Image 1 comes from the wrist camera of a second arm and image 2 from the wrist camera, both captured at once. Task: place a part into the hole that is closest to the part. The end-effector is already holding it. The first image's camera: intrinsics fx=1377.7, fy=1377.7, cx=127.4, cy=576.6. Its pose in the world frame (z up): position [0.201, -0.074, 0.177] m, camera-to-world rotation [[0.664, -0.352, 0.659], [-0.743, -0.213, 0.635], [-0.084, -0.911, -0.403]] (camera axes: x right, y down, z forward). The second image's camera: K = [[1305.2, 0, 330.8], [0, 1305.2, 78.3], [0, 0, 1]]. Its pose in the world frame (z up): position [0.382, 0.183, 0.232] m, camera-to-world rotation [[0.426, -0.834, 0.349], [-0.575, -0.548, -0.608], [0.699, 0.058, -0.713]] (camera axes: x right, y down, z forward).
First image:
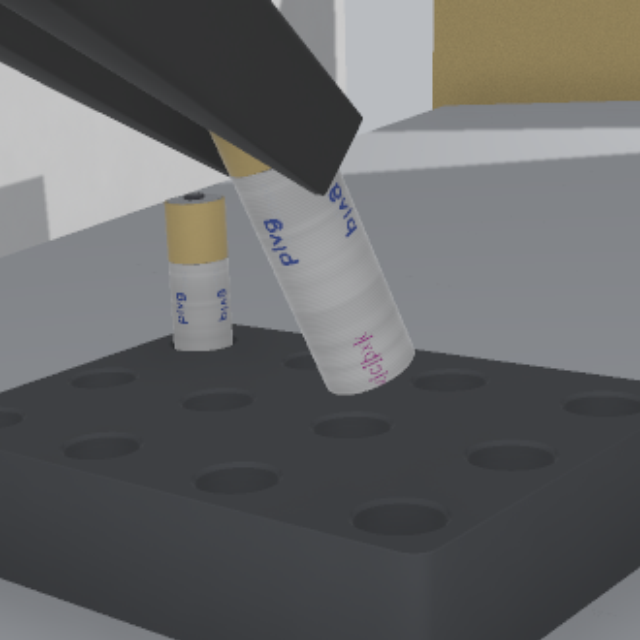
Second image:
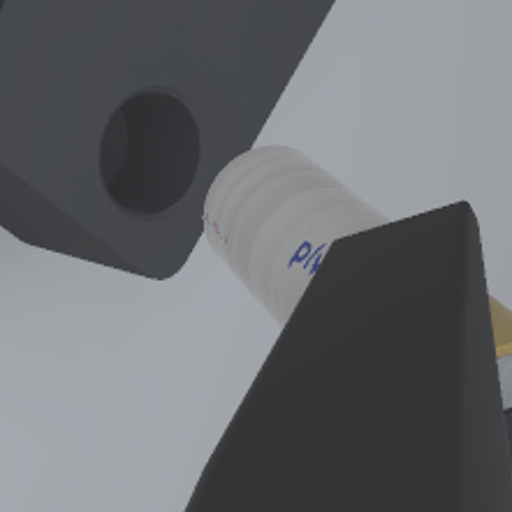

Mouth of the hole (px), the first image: x=399, y=515
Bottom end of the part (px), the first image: x=370, y=369
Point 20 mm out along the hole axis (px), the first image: x=399, y=423
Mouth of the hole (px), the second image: x=155, y=153
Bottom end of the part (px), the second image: x=266, y=209
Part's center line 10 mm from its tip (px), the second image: x=293, y=233
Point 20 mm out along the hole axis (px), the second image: x=238, y=167
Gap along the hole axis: 32.6 mm
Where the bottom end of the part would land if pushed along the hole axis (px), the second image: x=125, y=181
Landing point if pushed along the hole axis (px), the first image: x=372, y=523

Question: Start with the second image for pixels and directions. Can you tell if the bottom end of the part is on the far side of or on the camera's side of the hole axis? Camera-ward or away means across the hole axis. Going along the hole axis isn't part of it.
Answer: Camera's side

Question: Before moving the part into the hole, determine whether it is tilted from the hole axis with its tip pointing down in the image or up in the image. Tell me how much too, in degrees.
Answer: 14 degrees up

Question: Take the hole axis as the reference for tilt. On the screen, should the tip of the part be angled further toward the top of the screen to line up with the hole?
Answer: No

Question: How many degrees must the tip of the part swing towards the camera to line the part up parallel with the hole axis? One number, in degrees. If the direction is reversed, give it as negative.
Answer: 19

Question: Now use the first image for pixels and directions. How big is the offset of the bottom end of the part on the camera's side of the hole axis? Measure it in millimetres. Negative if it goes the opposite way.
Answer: 4.2

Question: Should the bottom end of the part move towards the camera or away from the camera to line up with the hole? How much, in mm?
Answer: 4.2 mm away

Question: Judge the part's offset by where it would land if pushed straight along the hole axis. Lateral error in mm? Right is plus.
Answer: -5.5 mm

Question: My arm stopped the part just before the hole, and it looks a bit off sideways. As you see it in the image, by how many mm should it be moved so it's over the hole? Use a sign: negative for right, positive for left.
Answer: -5.5 mm

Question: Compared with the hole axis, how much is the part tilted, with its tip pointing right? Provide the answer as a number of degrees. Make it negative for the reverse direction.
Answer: 20

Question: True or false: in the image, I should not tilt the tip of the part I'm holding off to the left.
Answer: False
